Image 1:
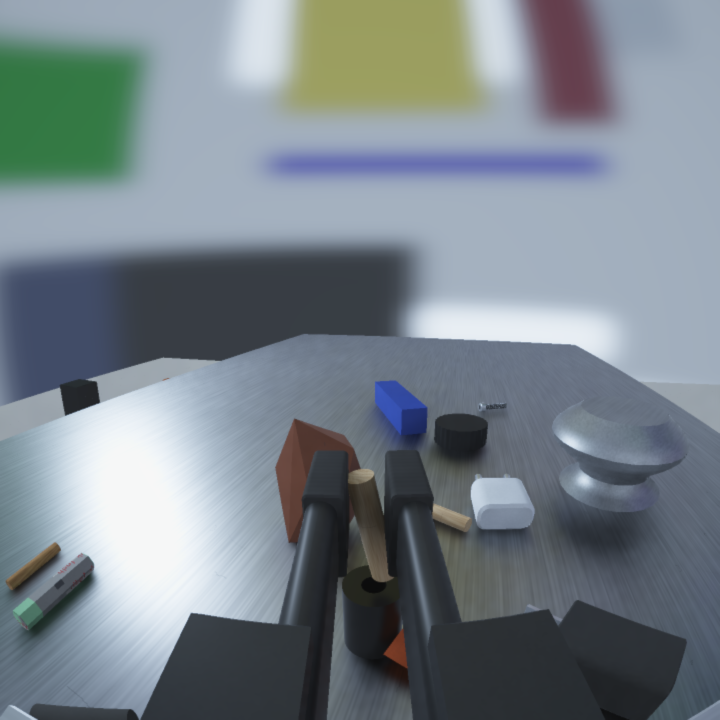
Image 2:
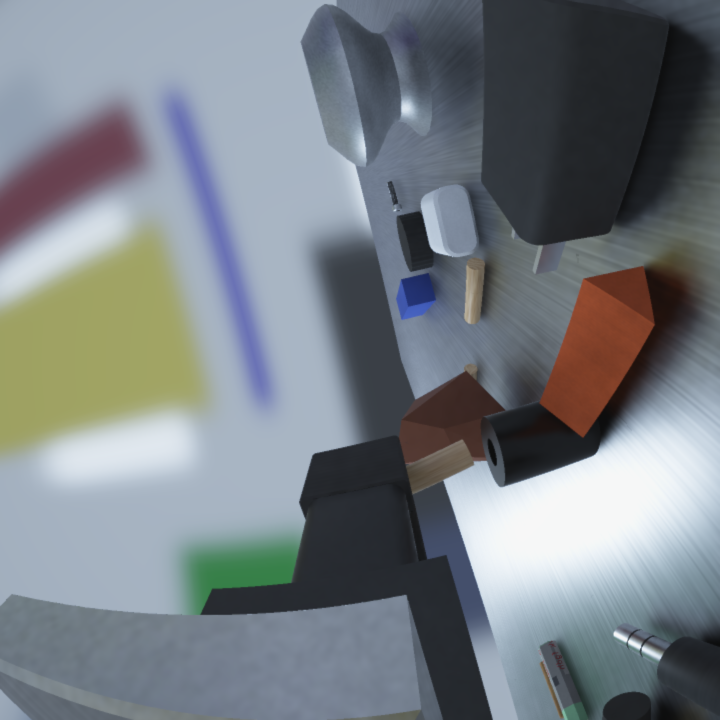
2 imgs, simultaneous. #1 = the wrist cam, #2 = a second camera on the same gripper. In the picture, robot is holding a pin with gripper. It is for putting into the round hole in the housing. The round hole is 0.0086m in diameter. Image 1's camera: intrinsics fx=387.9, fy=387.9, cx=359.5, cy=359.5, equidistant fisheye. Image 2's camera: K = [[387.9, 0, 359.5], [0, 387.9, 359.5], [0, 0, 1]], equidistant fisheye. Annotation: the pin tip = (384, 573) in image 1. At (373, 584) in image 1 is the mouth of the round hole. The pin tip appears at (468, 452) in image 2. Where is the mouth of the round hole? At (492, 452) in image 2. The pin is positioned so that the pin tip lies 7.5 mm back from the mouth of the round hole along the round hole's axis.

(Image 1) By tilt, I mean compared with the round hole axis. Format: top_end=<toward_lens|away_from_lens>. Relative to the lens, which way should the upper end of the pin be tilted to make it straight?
top_end=away_from_lens
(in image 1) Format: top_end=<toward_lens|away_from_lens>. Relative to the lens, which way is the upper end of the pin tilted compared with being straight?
top_end=toward_lens
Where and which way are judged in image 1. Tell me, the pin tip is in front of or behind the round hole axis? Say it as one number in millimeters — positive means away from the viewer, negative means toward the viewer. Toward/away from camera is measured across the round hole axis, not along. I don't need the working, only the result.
-2
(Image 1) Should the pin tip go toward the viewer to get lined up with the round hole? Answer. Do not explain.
No
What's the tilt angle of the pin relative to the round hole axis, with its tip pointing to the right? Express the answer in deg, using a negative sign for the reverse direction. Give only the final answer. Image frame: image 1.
12
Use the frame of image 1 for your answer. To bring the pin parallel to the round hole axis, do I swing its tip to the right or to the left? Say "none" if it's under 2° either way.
Left
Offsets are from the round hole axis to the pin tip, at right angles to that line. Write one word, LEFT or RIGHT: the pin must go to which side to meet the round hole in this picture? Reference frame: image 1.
LEFT
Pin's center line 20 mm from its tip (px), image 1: (372, 527)
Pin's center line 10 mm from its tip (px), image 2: (436, 467)
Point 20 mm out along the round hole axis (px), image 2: (426, 470)
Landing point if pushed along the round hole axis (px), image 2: (493, 445)
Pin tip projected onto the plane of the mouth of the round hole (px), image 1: (383, 588)
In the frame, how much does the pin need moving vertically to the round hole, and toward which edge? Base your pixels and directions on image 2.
2 mm, toward the bottom edge
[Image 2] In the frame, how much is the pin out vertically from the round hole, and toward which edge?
2 mm, toward the top edge
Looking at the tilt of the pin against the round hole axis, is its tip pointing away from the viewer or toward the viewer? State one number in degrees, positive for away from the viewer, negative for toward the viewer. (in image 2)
-5
